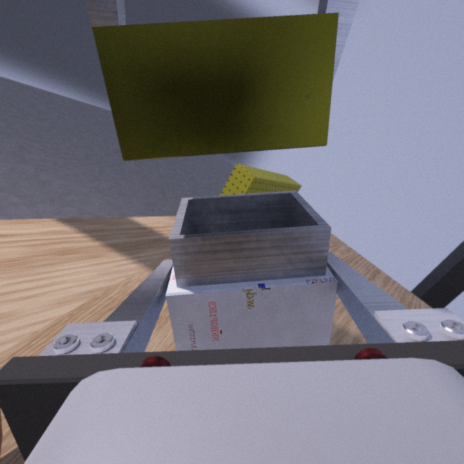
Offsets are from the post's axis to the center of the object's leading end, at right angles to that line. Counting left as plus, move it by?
-6.3 mm
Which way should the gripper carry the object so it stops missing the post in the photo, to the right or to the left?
It should carry it to the right.
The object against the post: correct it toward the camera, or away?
toward the camera
